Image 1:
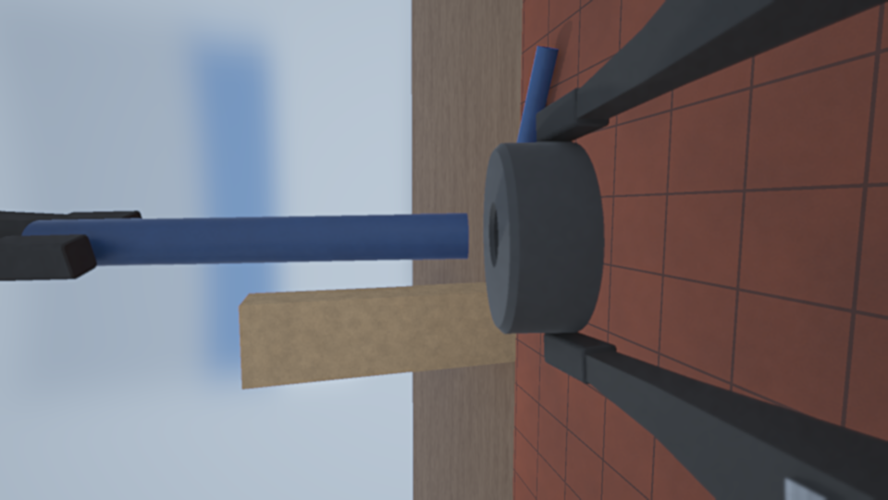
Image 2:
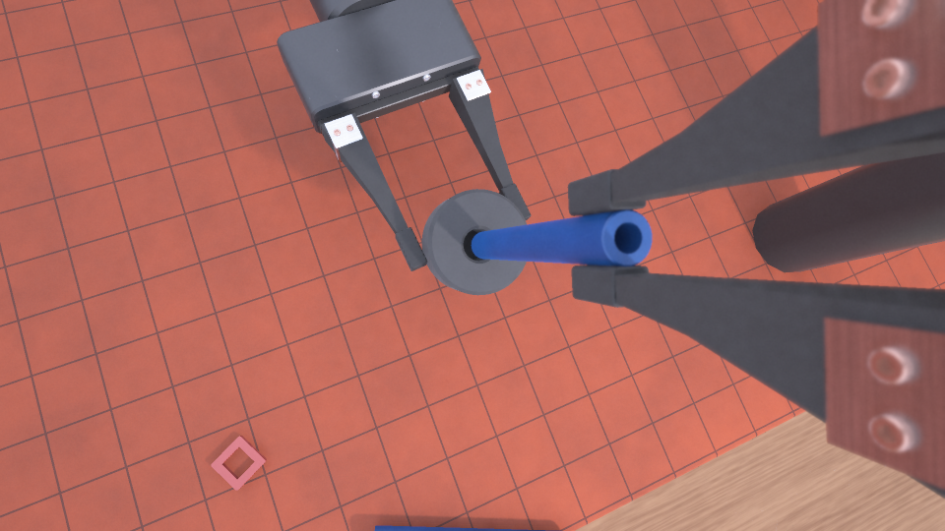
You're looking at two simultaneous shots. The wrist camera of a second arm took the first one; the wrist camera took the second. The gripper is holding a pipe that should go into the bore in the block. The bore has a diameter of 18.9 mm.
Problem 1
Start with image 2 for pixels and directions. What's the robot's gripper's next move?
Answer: It's lined up and straight, so slide it straight in.
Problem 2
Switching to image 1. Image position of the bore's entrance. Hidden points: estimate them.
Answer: [493, 234]
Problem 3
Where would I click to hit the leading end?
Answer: [467, 235]
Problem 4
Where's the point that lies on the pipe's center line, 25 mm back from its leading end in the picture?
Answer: [392, 237]
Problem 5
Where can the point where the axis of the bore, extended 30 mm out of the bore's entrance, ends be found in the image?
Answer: [403, 236]
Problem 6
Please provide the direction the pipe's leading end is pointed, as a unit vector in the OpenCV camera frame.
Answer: [1.00, -0.02, 0.03]
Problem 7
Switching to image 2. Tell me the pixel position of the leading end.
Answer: [484, 245]
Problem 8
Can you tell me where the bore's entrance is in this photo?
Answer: [479, 244]
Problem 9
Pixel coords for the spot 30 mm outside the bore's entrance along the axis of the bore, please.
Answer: [495, 243]
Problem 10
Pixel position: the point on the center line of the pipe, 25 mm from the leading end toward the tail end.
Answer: [498, 244]
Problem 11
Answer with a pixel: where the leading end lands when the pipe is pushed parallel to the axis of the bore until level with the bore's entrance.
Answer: [480, 245]
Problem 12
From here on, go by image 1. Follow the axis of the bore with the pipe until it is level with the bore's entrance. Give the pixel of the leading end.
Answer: [493, 235]
